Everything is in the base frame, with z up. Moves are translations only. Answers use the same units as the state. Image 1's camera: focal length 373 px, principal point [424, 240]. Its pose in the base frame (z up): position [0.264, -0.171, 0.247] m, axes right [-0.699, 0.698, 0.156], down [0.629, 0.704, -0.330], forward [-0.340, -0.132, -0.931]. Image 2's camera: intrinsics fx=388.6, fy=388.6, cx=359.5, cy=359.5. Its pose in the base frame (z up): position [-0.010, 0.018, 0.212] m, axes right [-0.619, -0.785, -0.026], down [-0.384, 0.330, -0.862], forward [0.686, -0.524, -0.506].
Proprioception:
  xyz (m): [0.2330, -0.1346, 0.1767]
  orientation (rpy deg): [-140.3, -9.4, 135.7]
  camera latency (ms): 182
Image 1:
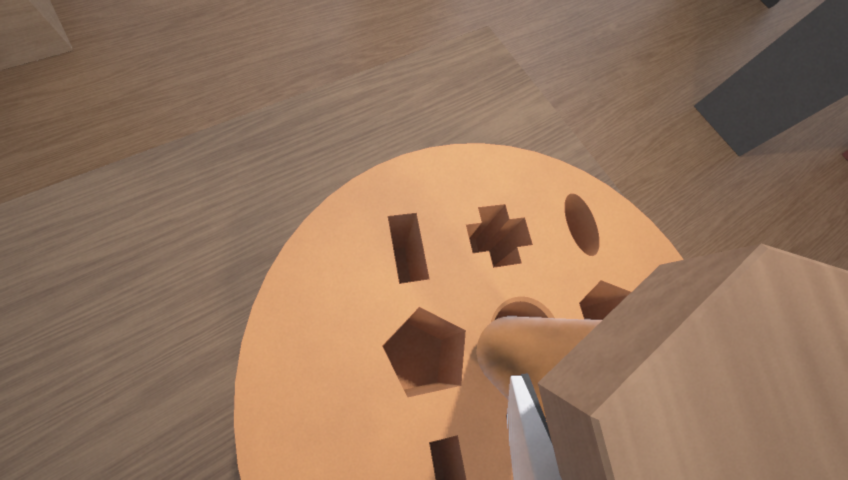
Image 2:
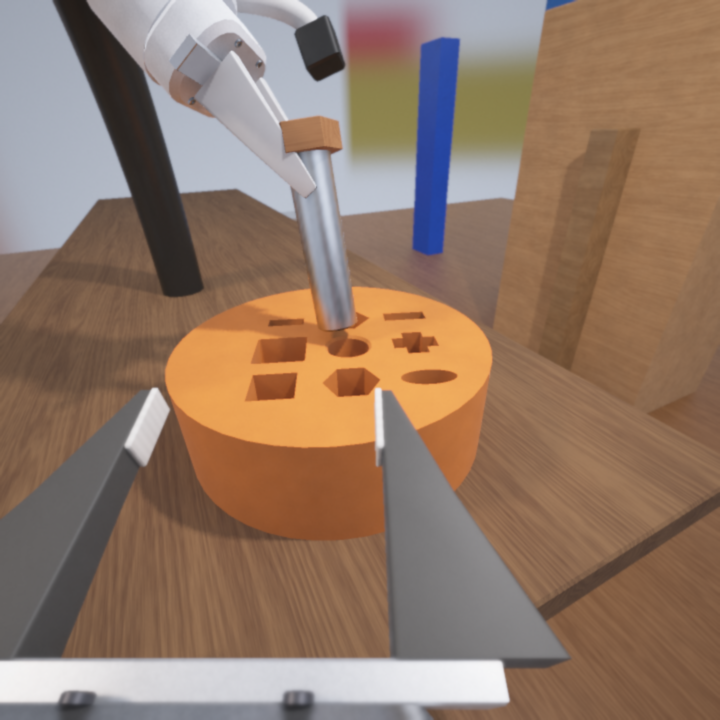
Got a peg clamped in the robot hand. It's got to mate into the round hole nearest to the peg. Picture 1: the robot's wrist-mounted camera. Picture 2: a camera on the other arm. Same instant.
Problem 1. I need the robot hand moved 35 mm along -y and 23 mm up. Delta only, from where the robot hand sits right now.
[0.0000, -0.0350, 0.0230]
